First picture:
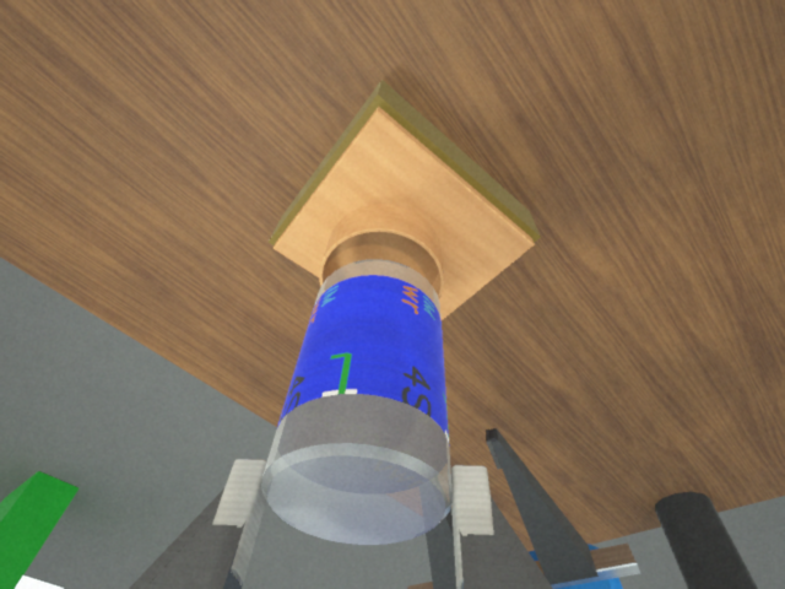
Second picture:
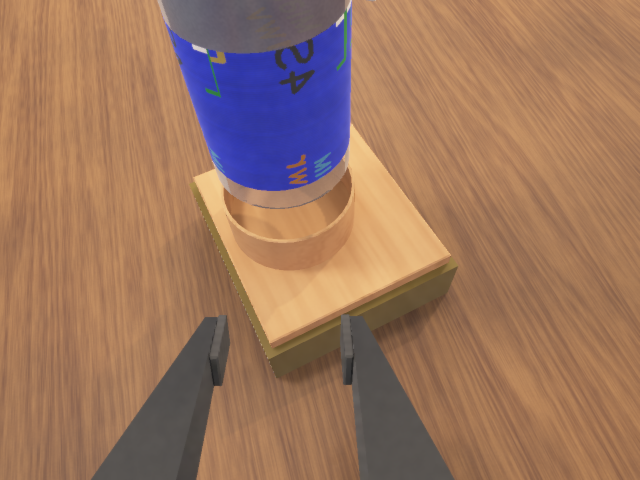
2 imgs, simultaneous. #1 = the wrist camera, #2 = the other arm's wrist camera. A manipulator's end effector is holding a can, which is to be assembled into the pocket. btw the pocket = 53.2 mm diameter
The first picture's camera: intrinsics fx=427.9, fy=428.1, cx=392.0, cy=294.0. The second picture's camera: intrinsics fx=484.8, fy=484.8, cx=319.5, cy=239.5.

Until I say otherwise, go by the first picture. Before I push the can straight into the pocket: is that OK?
Yes. It's lined up and straight, so guide it straight in.
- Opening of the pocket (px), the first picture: (381, 283)
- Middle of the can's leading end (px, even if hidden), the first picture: (378, 308)
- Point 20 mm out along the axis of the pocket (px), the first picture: (377, 312)
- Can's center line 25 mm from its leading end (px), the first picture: (373, 351)
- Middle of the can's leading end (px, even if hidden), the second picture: (282, 157)
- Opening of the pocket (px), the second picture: (287, 184)
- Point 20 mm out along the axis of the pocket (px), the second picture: (282, 151)
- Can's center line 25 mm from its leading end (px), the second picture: (274, 108)
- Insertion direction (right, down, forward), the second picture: [0.05, 0.53, 0.85]
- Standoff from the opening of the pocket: 17 mm
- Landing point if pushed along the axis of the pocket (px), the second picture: (287, 185)
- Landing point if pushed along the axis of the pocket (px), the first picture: (381, 284)
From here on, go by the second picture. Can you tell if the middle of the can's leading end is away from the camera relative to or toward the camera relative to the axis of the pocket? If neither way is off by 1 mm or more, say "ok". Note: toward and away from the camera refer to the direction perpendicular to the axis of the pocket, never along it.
ok
